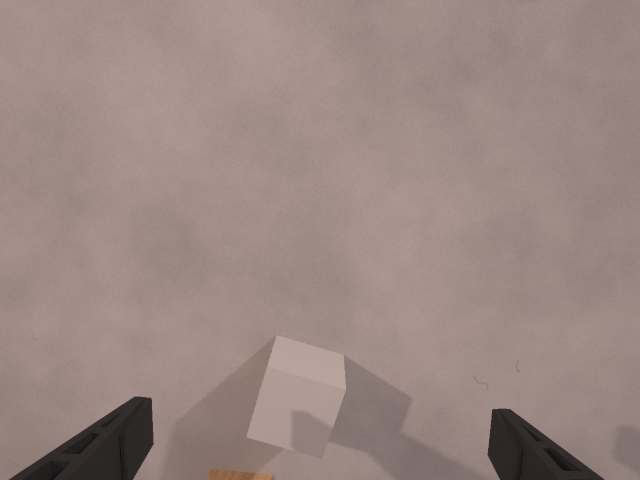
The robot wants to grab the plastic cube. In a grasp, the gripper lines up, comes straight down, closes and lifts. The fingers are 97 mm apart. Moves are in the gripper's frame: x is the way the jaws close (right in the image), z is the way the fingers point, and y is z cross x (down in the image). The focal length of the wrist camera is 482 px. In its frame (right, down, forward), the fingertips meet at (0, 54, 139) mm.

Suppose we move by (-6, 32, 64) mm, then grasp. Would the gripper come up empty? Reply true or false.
false

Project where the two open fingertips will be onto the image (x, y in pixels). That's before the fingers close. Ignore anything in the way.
(196, 404) and (420, 411)

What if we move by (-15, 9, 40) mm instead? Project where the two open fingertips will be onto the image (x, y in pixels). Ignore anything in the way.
(151, 382) and (410, 390)

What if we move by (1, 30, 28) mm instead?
(186, 454) and (458, 463)

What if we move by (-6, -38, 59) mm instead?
(186, 248) and (433, 255)

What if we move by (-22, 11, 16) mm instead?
(105, 421) and (402, 431)
